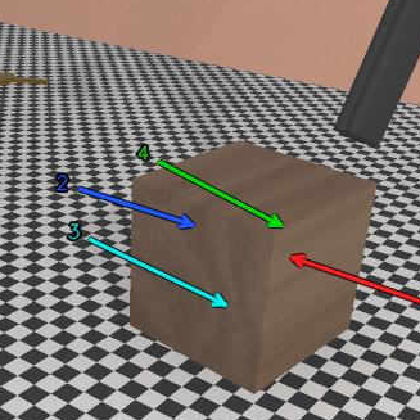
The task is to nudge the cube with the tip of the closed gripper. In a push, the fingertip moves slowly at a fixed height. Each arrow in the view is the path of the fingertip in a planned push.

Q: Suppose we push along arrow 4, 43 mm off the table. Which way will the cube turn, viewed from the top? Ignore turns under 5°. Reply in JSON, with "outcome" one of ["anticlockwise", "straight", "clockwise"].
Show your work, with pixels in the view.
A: The push goes from (159, 162) to (280, 225).
In the view, it goes mostly right.
The center of mass is at (246, 257). Projected to the push's height, it's at (249, 231).
The push's line passes above the center of mass.
Pushing right, above the center of mass, turns it clockwise.
Answer: {"outcome": "clockwise"}
